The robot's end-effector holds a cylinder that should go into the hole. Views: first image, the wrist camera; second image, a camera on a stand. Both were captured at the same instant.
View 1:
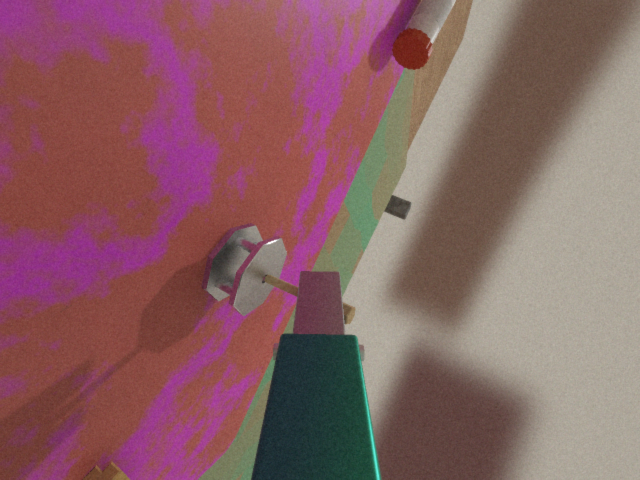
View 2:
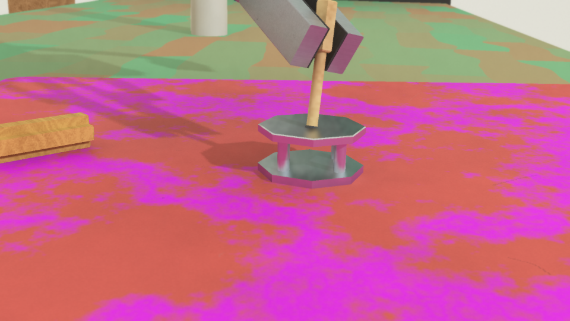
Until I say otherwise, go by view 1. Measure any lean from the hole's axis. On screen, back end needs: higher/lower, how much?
Lower, 3°

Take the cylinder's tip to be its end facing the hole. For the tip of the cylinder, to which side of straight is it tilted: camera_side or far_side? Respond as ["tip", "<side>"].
["tip", "far_side"]

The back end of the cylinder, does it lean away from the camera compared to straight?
No

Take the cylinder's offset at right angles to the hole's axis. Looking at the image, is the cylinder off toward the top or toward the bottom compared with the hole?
It's off toward the top of the image.

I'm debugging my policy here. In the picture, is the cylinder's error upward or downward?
Upward

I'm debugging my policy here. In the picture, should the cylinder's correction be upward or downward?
Downward
